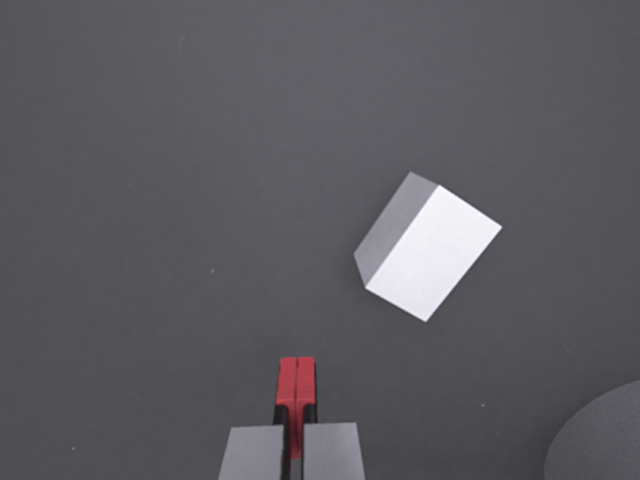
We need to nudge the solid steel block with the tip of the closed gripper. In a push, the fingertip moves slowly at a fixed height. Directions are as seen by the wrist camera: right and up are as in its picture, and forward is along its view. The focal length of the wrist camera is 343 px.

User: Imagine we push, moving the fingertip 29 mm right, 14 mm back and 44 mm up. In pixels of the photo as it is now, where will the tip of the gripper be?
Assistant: [379, 274]

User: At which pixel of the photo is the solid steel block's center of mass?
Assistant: [417, 242]

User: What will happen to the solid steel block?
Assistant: It slides, and turns clockwise by about 25° (seen from above).

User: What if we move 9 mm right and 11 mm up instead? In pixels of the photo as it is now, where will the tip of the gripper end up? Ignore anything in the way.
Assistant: [322, 357]

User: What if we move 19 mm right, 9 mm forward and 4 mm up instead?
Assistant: [345, 365]
